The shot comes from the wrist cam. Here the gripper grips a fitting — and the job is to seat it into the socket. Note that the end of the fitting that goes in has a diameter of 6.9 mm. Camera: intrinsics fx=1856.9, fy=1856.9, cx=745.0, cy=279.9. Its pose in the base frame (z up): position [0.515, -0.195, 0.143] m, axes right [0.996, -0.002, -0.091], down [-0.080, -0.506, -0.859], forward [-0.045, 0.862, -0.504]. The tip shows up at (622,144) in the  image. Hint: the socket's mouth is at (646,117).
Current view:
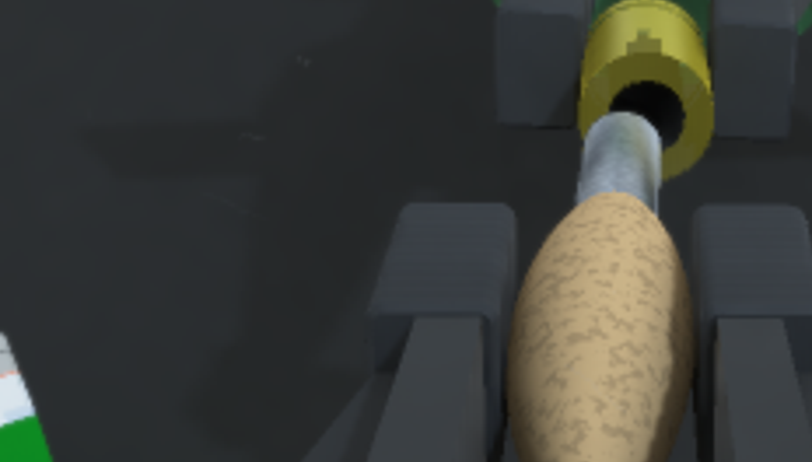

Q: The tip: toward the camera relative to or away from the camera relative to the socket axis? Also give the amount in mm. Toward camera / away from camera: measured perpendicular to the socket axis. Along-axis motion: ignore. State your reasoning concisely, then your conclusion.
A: Tip at (622,144), socket at (646,117)
Gap along the axis ≈ 11.9 mm
Pushed straight in, it lands at (623,105)
Its miss has a component of 12.2 px toward the camera
Scale that way ≈ 10.01 px/mm
Offset = 12.2 / 10.01 = 1.2 mm
=> Toward, 1.2 mm
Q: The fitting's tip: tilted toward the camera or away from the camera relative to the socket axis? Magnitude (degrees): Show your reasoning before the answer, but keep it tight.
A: Tip at (622,144)
50 mm back along its center line: (593,429)
If it were straight, that would be at (620,382)
The difference has a component of 48.4 px away from the camera
At about 13.79 px/mm, that's 48.4 / 13.79 = 3.5 mm
Its tail end leans asin(3.5 / 50) = 4° that way, so its tip points toward the camera
=> Toward, 4 deg
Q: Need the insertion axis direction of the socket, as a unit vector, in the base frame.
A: [-0.07, 0.99, -0.14]
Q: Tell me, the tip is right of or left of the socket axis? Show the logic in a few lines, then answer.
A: Tip at (622,144), socket at (646,117)
Gap along the axis ≈ 11.9 mm
Pushed straight in, it lands at (623,105)
Its miss has a component of 23.2 px left
Scale that way ≈ 10.44 px/mm
Offset = 23.2 / 10.44 = 2.2 mm
=> Left
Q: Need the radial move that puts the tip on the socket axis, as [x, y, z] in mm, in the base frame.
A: [2.1, -0.1, -1.4]
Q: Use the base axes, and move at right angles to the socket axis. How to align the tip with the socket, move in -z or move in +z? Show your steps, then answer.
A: Move right ≈ 2.2 mm, along [0.99, 0.05, -0.11]
Move away from the camera ≈ 1.2 mm, along [-0.10, -0.14, -0.98]
z: 2.2 × -0.11 + 1.2 × -0.98 = -1.4 mm
=> -z
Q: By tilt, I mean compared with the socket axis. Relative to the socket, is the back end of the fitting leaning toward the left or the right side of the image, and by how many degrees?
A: Toward the left side, 2 degrees
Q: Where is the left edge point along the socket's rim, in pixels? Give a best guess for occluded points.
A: (607,118)
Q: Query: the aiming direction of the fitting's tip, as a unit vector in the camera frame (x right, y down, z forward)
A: [-0.02, -0.44, 0.90]
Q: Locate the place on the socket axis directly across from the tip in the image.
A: (647,157)
